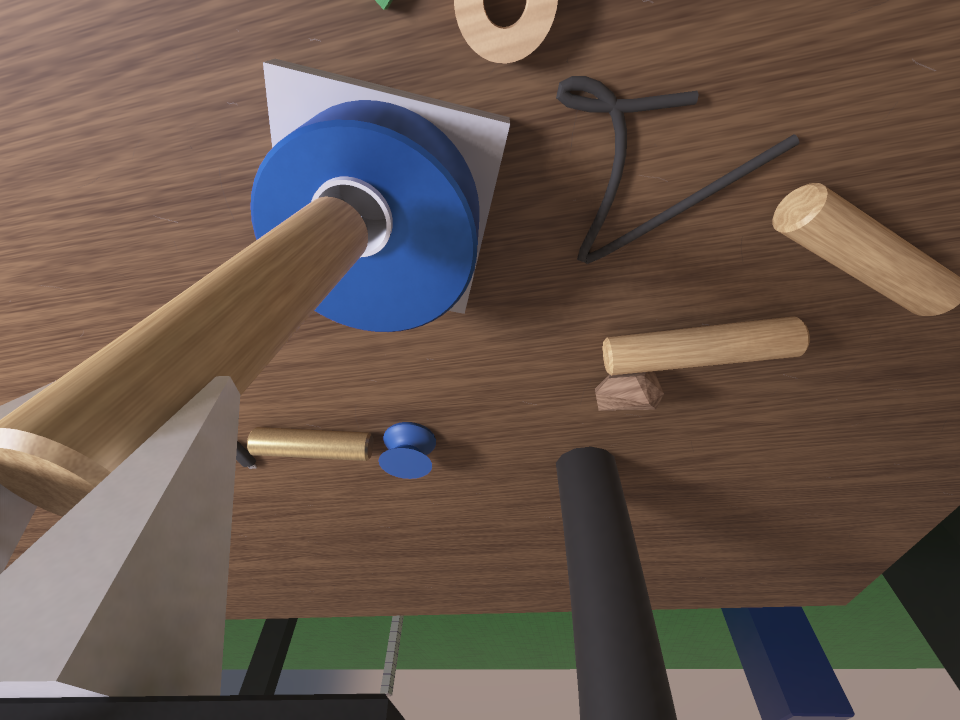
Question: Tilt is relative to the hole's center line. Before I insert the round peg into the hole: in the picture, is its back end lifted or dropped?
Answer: Lifted

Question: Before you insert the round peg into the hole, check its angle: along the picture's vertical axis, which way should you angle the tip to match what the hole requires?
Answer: Up

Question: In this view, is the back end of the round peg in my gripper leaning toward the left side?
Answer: Yes

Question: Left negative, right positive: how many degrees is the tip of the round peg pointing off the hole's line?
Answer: 7°

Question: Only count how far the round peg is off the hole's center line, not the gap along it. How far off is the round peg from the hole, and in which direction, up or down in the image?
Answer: 3.6 mm up

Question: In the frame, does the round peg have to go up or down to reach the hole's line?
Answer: It has to go down in the frame.

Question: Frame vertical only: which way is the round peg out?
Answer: Toward the top
